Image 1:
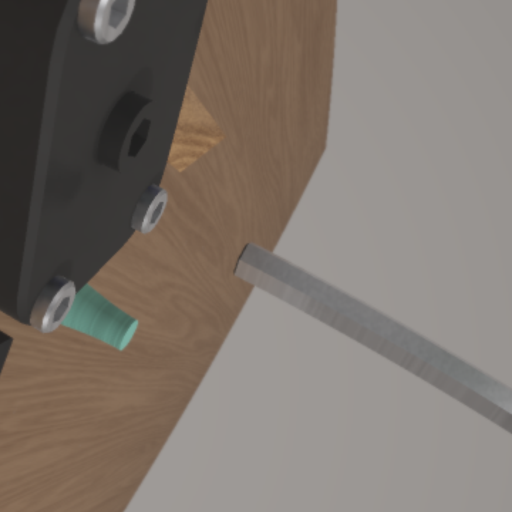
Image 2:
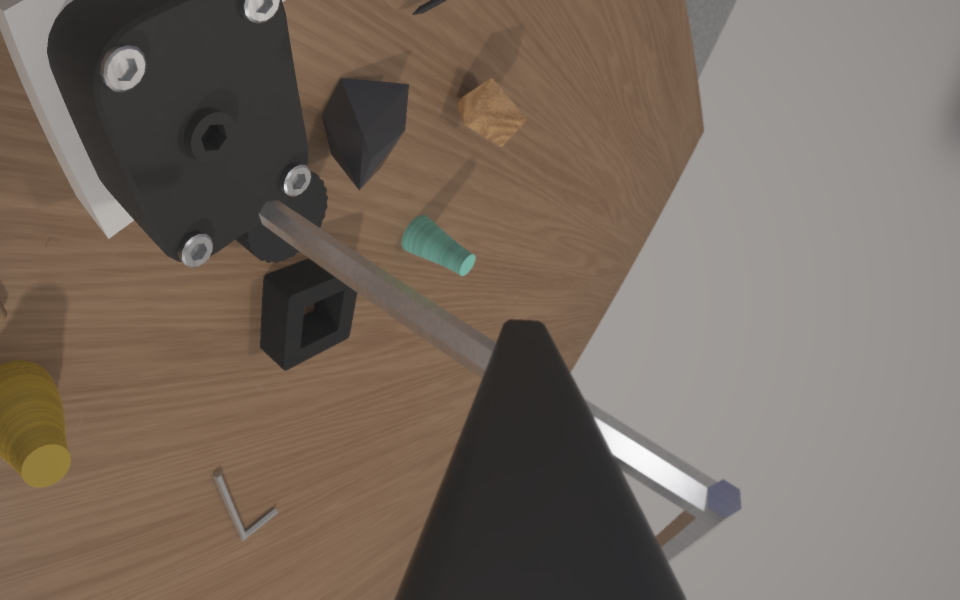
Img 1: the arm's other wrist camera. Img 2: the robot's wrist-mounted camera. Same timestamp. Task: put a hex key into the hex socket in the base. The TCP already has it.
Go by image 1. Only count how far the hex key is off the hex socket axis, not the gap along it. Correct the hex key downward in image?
No
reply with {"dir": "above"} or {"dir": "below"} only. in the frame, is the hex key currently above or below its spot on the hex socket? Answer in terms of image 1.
{"dir": "below"}
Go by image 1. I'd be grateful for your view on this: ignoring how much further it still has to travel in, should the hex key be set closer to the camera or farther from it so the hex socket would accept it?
closer
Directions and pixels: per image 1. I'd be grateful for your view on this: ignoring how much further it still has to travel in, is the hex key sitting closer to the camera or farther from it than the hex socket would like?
farther
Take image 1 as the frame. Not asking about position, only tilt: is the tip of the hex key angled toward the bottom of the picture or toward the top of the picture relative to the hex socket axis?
Down
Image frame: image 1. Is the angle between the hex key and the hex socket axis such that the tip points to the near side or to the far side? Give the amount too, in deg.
1.2 degrees to the far side
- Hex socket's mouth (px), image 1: (139, 138)
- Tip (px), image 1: (241, 257)
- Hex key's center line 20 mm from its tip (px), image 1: (408, 348)
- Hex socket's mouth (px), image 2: (214, 137)
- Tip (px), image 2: (269, 211)
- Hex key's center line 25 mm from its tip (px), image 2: (384, 290)
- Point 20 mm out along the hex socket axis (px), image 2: (285, 185)
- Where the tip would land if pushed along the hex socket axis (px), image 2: (219, 175)
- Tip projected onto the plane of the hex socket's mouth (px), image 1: (122, 194)
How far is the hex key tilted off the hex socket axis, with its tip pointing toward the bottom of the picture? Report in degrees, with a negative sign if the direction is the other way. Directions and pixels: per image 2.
1.0
